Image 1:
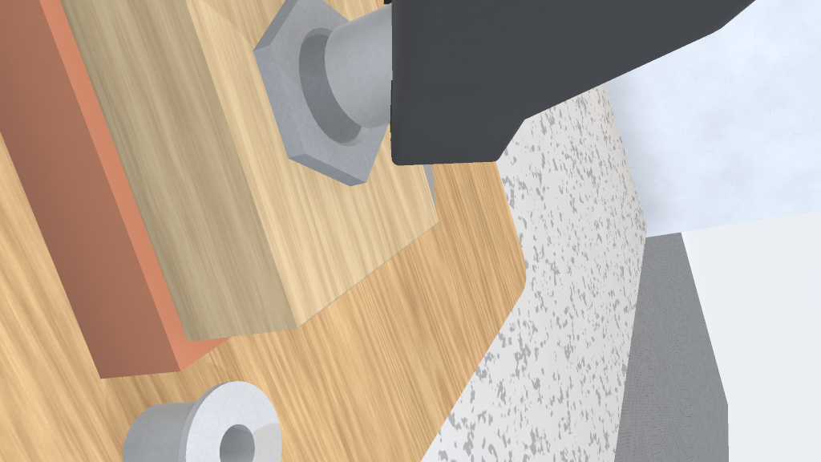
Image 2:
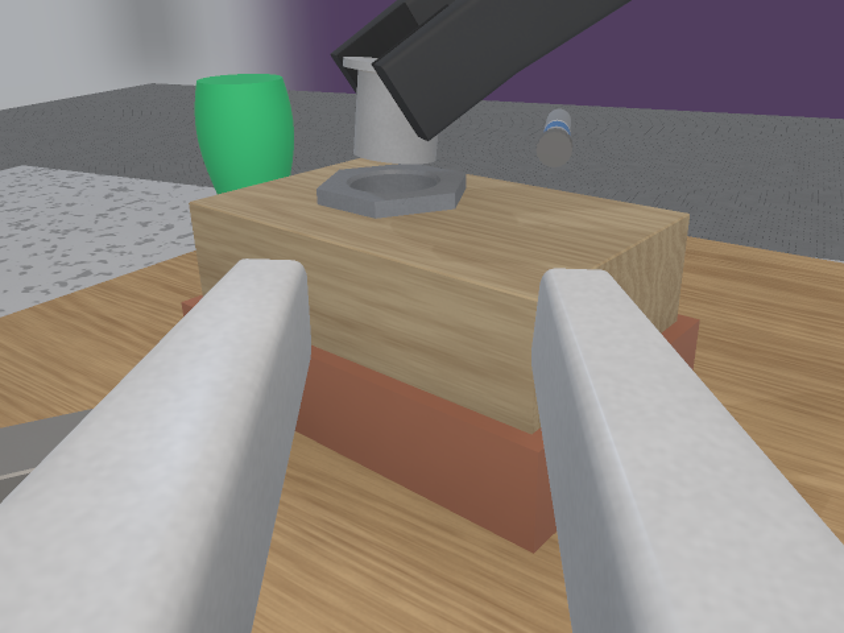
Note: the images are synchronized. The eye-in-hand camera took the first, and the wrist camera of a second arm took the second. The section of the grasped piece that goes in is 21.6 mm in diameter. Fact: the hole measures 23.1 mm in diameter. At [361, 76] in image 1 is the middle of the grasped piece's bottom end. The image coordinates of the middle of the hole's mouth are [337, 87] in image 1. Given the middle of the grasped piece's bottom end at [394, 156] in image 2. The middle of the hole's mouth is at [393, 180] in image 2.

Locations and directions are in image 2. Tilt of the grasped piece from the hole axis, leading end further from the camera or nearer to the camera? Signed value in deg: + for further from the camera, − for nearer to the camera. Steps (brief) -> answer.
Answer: If it were straight, the grasped piece would be seen about 78° from end-on
It's seen about 81° from end-on
Its back end leans 81 - 78 = 3° further from the camera, so its leading end points nearer to the camera
Answer: -3
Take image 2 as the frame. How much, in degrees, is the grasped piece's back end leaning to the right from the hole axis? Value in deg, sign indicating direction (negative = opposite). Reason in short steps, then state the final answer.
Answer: Leading end at [394, 156]
10 mm back along its center line: [397, 117]
If it were straight, that would be at [393, 117]
The difference has a component of 4.3 px to the right
At about 3.9 px/mm, that's 4.3 / 3.9 = 1.1 mm
Its back end leans asin(1.1 / 10) = 6° that way, so its leading end points to the left
Answer: 6
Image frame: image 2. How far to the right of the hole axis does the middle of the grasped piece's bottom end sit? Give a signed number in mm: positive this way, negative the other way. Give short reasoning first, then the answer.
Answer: Leading end at [394, 156], hole at [393, 180]
Gap along the axis ≈ 6.5 mm
Pushed straight in, it lands at [395, 180]
Its miss has a component of 2.1 px to the right
Scale that way ≈ 3.77 px/mm
Offset = 2.1 / 3.77 = 0.6 mm
Answer: 0.6
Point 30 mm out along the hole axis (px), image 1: [466, 46]
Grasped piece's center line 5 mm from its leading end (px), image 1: [380, 69]
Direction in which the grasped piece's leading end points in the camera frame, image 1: [-0.80, 0.17, 0.58]
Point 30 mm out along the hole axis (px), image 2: [389, 62]
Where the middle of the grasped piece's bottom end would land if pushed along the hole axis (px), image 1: [335, 85]
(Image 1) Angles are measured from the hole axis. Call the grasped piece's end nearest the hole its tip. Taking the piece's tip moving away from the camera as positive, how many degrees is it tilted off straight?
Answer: 6°
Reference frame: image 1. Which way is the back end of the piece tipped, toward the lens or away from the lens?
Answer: Toward the lens
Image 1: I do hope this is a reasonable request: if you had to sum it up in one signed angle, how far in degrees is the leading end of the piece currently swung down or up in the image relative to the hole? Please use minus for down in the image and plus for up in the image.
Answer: -3°
